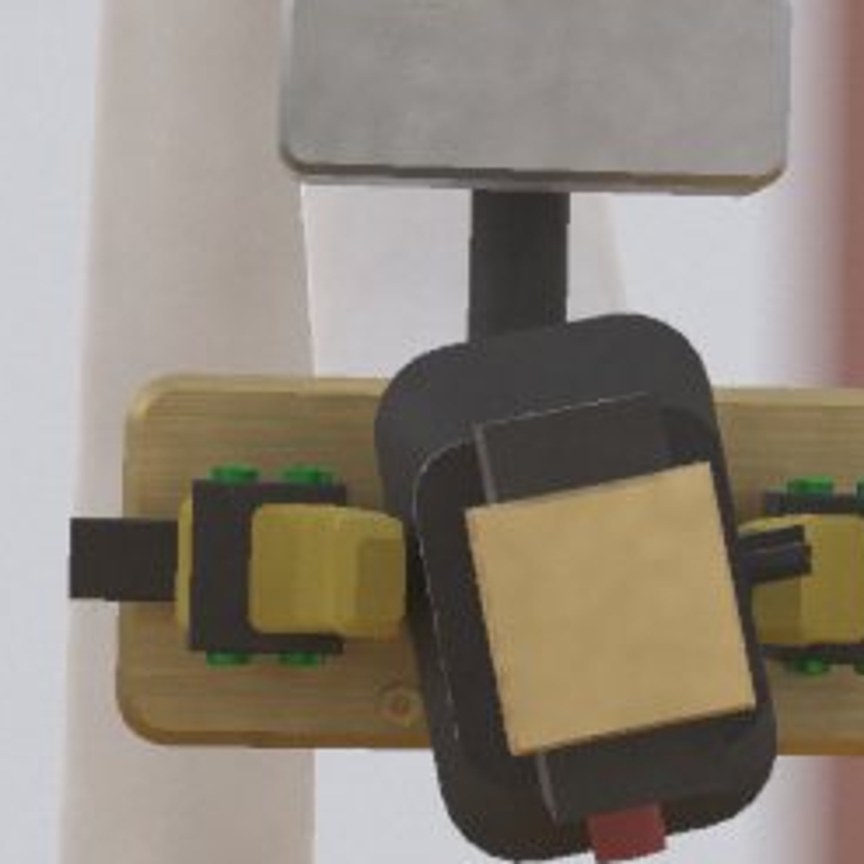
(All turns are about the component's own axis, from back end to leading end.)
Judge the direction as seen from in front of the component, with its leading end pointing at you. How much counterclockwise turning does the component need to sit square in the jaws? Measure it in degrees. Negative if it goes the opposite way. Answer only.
-12
